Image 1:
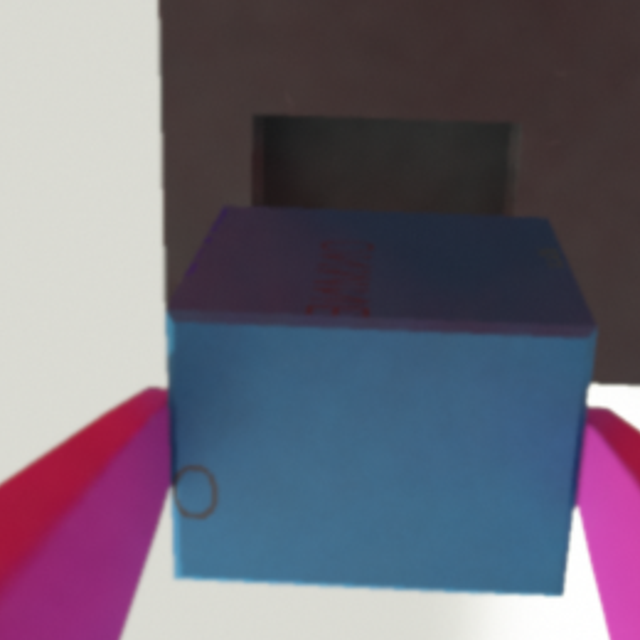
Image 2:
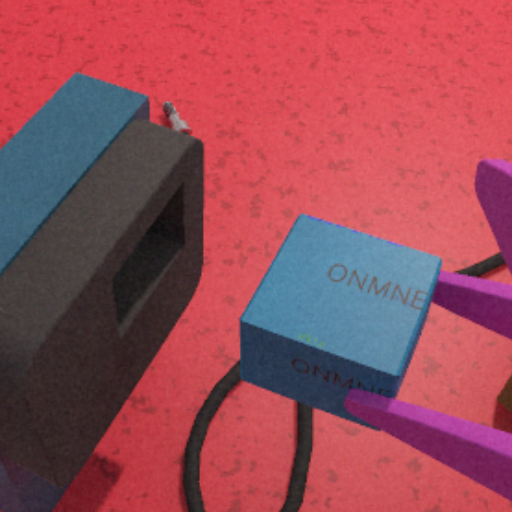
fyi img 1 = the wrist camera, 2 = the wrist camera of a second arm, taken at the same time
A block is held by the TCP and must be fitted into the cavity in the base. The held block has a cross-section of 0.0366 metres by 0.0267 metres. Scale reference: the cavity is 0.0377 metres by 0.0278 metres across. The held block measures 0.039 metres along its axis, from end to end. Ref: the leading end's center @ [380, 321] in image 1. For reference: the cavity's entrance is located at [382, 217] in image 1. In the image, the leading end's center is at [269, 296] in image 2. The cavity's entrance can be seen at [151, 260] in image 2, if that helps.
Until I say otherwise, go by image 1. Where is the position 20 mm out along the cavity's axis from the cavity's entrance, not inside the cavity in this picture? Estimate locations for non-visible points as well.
[380, 246]
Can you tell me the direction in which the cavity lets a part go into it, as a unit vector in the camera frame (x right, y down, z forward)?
[0.05, -0.34, 0.94]
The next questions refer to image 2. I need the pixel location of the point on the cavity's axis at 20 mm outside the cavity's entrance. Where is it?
[218, 287]
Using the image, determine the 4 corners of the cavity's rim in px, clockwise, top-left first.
[183, 180], [184, 245], [120, 339], [111, 279]
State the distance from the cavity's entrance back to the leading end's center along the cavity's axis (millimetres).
34 mm
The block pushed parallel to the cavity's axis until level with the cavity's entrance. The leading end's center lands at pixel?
[150, 247]
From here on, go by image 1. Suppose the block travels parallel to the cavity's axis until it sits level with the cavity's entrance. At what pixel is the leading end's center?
[382, 257]
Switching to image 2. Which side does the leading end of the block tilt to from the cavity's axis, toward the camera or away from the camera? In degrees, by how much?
Away, 3 deg
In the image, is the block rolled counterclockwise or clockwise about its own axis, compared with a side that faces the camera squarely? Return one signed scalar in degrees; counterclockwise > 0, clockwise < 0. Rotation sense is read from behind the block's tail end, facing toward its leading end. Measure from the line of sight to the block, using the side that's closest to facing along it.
-35
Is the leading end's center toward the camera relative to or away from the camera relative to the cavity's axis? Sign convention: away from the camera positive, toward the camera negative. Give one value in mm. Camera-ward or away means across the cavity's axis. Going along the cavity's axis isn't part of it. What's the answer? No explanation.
-5
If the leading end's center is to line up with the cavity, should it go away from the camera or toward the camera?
Away
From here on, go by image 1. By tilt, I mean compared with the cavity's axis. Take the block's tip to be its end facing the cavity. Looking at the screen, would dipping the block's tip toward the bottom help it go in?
Yes
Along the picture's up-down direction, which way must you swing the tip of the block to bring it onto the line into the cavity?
Downward
